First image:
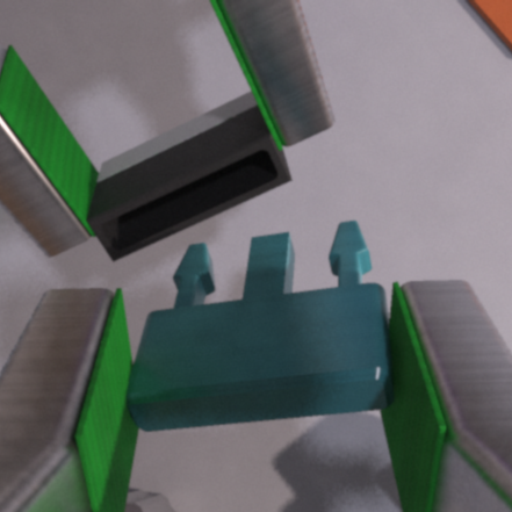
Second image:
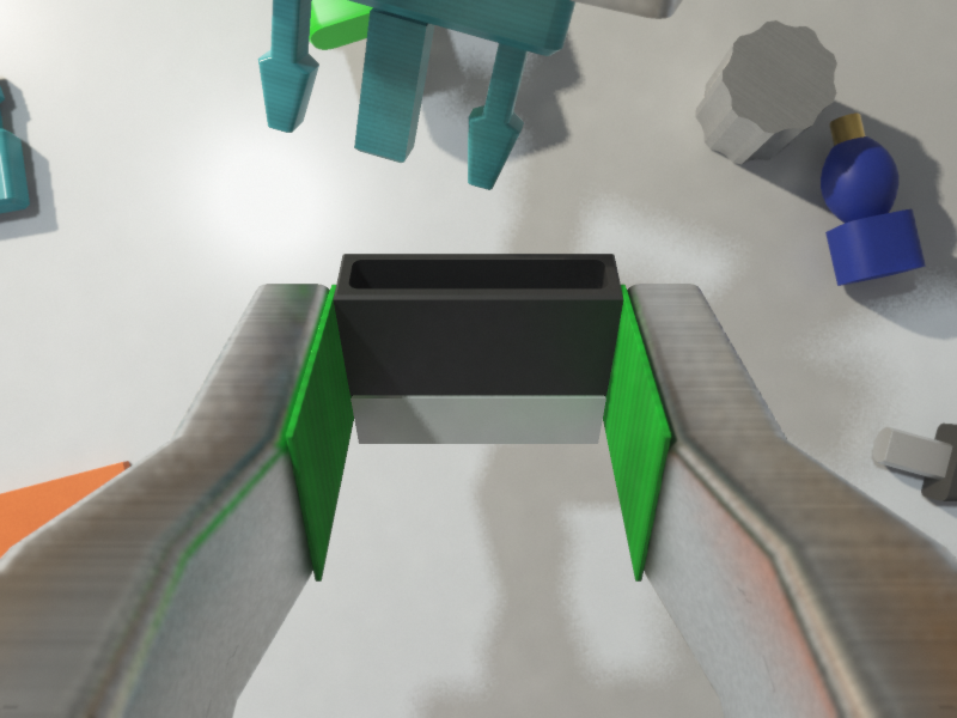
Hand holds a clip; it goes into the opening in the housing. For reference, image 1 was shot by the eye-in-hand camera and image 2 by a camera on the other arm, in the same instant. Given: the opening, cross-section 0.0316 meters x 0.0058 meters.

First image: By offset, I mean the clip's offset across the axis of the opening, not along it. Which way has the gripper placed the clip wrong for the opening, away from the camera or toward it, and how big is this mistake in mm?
Away from the camera, 3.2 mm.
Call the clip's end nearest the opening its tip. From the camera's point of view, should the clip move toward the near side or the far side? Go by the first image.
Toward the near side.
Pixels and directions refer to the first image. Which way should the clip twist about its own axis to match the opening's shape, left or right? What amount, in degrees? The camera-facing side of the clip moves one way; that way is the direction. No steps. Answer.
left, 11°
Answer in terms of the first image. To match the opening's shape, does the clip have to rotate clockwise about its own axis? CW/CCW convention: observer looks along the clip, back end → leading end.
no
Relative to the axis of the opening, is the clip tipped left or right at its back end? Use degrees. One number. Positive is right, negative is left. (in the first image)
-9
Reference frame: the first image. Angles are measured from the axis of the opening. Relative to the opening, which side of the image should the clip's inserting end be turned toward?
Left
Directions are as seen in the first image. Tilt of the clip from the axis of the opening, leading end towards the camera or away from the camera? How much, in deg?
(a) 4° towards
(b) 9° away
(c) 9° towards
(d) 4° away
c
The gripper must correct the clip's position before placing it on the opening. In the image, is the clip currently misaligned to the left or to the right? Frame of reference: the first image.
To the right
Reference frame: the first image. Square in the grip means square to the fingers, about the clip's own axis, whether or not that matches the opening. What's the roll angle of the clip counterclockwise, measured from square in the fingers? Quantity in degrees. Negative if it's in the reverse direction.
13
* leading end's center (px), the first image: (273, 244)
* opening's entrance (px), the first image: (188, 201)
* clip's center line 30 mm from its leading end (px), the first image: (258, 382)
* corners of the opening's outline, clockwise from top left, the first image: (98, 225), (266, 147), (280, 177), (116, 252)
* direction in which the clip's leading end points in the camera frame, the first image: [0.07, -0.70, 0.71]
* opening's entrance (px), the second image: (478, 273)
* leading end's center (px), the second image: (384, 151)
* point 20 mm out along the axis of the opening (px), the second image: (478, 123)
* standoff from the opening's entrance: 12.4 mm
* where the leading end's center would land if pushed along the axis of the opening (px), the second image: (392, 236)
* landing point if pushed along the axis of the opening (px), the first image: (267, 212)
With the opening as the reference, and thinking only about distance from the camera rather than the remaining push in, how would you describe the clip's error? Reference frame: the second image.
Further from the camera than the target
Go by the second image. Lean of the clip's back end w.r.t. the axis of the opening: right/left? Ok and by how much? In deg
right, 12°
